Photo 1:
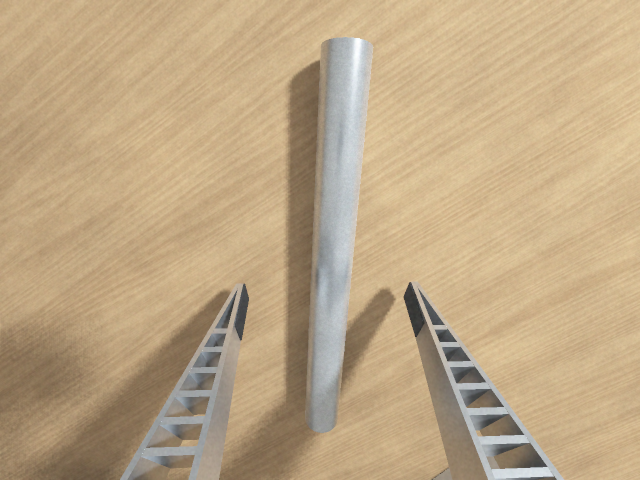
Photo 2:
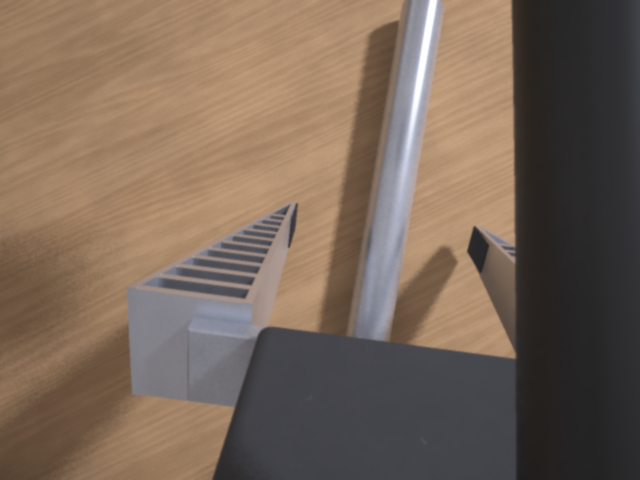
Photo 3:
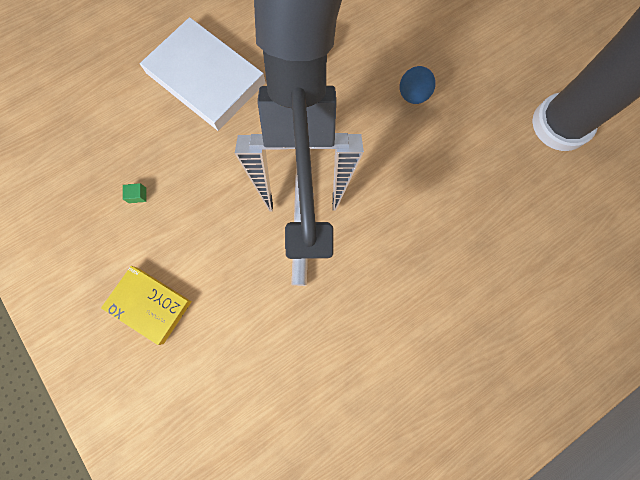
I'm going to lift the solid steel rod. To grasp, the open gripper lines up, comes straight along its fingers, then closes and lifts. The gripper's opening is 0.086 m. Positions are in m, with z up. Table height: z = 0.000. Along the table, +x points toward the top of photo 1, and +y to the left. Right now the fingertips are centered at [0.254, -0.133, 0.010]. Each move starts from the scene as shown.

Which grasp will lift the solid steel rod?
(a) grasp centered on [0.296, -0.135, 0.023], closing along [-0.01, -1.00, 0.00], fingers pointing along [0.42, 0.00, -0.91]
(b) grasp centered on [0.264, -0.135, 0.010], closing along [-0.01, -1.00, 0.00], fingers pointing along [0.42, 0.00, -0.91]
(b)

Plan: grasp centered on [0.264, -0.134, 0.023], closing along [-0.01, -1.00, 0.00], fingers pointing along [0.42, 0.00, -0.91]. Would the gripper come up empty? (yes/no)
yes

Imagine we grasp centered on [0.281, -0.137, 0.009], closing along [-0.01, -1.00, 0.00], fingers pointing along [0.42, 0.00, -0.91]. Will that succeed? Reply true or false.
true

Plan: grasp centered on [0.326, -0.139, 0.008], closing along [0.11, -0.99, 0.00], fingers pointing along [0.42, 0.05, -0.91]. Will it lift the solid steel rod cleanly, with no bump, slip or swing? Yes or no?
No

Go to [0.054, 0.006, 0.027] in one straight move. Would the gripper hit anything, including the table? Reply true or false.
true

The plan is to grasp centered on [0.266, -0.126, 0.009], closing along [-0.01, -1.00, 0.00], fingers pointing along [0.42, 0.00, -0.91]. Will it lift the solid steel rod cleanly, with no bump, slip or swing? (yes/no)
yes

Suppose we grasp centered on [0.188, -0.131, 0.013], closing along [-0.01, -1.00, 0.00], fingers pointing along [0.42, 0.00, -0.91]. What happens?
It swings in the fingers, since they grip too far from its center of mass.

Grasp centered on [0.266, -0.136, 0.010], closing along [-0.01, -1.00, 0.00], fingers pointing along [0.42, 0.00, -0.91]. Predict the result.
It's held firmly, and lifts cleanly.

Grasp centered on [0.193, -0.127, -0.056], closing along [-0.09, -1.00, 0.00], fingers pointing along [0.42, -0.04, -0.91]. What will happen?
A finger hits the table on the way in.

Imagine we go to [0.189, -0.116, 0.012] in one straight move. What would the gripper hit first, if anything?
Nothing

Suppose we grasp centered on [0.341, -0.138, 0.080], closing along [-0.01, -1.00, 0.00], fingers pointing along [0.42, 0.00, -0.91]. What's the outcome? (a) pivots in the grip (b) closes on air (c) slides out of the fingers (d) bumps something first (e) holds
b

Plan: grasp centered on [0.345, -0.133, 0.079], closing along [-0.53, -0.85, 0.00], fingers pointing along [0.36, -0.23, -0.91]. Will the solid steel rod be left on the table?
Yes.

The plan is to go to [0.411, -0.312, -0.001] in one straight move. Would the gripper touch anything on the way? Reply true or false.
true

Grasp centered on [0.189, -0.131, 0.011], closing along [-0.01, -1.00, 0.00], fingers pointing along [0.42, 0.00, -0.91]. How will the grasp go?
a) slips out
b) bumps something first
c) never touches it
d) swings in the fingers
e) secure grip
d

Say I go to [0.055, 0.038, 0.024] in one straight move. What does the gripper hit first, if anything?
The solid steel rod

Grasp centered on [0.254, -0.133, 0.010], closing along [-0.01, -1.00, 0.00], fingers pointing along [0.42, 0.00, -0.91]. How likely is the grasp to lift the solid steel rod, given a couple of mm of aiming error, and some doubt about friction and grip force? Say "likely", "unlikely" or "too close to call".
likely
